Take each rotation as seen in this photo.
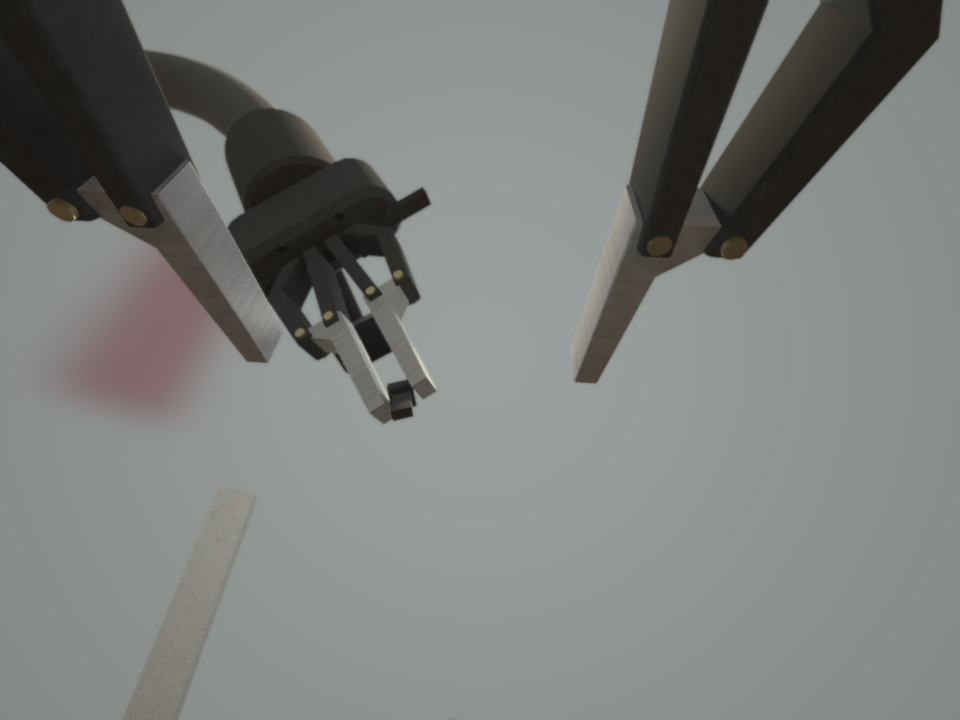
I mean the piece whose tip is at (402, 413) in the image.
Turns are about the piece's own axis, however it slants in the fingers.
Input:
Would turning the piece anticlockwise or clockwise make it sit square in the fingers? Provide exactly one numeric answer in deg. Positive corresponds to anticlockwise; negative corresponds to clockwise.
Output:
+20
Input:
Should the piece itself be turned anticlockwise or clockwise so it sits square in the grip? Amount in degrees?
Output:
20° anticlockwise
